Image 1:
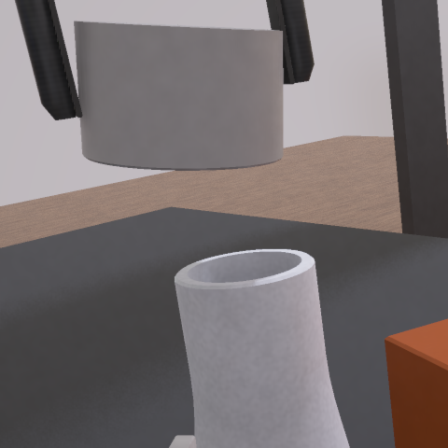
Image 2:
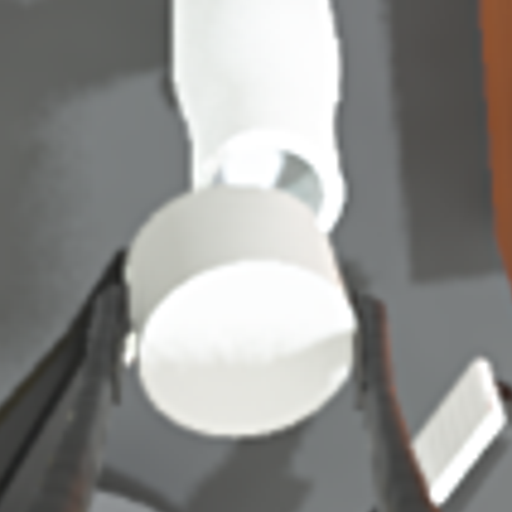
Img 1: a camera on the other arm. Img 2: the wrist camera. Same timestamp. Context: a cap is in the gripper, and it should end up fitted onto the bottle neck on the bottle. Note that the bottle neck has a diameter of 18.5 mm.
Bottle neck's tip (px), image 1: (245, 266)
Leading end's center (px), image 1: (185, 155)
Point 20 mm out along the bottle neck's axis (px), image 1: (223, 115)
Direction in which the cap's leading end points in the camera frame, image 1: [-0.05, 0.96, 0.27]
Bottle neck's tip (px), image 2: (267, 197)
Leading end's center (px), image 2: (228, 267)
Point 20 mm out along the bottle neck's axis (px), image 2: (276, 288)
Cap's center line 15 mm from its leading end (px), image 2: (247, 347)
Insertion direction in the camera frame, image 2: [-0.04, -0.47, 0.88]
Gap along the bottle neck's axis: 15.5 mm
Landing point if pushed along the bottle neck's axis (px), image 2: (224, 197)
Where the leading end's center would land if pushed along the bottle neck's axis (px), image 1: (204, 273)
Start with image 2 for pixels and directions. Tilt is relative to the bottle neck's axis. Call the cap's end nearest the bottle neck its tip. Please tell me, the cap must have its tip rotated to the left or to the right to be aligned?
To the right.
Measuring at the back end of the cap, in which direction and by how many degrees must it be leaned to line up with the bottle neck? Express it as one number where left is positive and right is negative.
+6°
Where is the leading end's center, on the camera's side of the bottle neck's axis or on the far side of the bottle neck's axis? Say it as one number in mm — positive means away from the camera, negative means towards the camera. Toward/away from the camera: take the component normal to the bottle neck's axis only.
-0.4
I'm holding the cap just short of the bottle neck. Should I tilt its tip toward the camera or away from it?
Away from the camera.
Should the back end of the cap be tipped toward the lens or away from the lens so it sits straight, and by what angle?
Toward the lens, 3°
